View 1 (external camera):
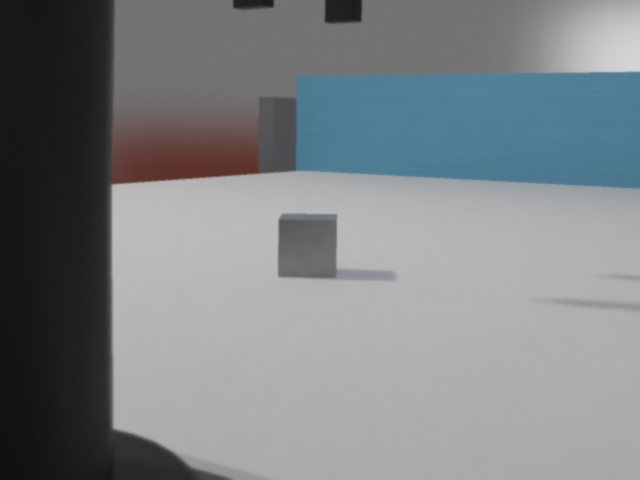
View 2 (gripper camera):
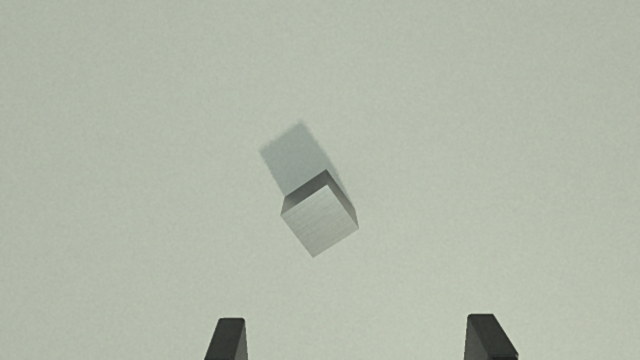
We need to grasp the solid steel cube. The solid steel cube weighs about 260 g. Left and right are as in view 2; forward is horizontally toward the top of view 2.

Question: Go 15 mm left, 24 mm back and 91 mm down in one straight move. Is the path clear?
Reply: Yes.
